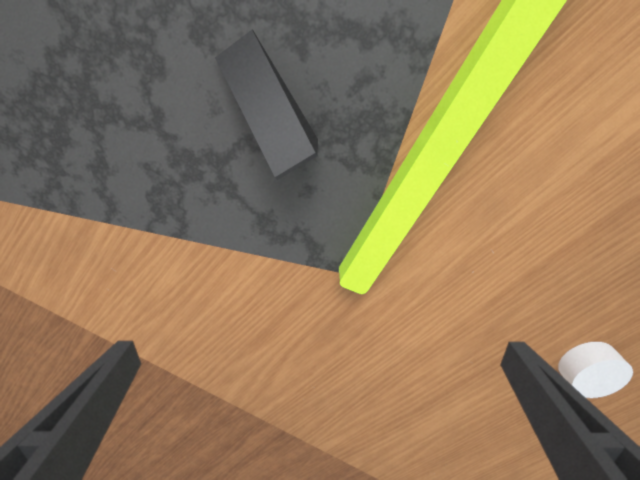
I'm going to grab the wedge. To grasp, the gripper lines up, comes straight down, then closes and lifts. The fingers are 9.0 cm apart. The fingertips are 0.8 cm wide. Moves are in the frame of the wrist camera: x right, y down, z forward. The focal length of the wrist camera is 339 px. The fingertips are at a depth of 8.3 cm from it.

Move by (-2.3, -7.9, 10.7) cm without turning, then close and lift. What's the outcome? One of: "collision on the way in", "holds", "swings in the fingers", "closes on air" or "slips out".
holds
